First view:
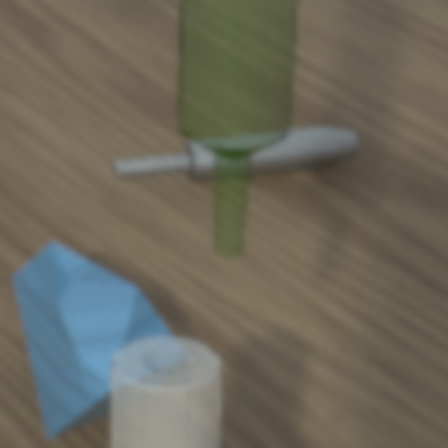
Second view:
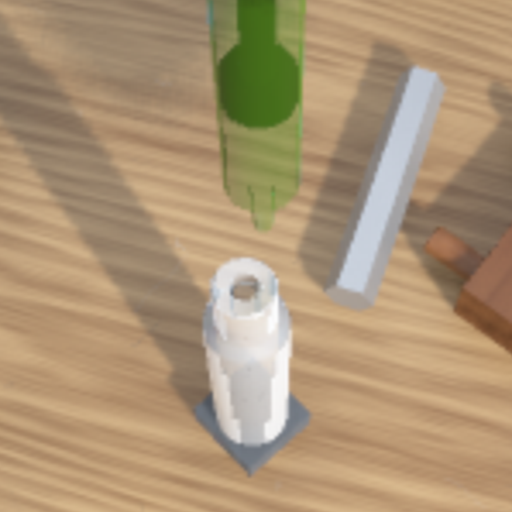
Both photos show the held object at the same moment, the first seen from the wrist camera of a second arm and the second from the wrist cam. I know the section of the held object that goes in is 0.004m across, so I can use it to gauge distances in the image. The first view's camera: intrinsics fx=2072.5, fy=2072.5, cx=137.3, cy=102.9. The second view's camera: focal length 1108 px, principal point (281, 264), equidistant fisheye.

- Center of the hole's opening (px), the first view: (166, 361)
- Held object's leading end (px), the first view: (228, 251)
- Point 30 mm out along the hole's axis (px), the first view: (168, 111)
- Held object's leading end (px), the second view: (262, 223)
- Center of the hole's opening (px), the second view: (244, 287)
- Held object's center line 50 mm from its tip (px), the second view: (257, 41)
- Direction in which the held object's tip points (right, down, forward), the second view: [0.00, 0.44, 0.90]
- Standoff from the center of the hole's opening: 12.4 mm
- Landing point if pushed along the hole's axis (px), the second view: (263, 254)
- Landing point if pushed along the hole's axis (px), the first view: (226, 351)
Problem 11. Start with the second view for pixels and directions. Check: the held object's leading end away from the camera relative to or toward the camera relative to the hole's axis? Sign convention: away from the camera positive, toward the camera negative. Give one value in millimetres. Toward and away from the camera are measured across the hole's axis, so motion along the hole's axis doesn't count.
6.2
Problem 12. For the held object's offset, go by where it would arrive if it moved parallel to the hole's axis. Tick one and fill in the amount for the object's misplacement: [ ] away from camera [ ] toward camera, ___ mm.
Away from camera, 6.2 mm
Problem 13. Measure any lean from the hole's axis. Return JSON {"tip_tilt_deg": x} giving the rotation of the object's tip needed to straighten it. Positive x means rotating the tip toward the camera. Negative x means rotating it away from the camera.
{"tip_tilt_deg": -2.0}
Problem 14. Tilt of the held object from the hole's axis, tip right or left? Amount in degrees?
Right, 0.4°
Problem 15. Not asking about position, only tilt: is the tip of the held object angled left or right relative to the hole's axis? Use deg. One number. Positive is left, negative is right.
-0.4
